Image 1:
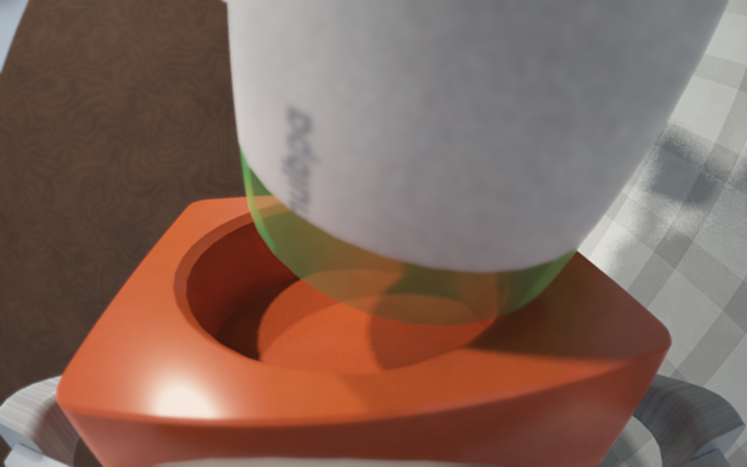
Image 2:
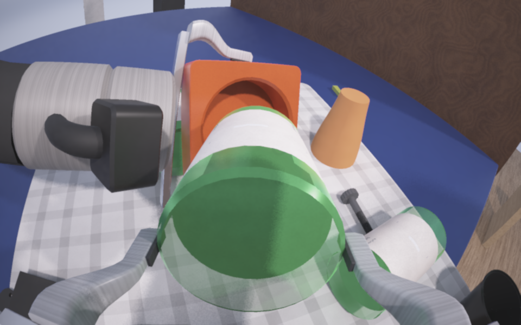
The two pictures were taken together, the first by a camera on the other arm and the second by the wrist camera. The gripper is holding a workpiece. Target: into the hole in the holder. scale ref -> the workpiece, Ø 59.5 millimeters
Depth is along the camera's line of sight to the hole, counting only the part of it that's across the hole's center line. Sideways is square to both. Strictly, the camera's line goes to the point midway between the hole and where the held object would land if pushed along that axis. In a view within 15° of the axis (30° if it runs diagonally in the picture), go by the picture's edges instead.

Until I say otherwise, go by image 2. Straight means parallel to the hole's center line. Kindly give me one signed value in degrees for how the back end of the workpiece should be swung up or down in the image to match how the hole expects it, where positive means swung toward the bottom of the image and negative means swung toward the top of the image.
-16°
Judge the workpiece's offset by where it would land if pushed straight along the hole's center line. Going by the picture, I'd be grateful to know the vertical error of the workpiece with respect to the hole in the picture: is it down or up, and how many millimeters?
Down, 12 mm
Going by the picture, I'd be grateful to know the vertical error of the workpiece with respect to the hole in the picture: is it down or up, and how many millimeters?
Down, 12 mm
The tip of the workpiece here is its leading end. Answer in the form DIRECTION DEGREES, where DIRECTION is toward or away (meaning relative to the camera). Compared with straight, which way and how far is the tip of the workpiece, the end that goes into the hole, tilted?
away 22
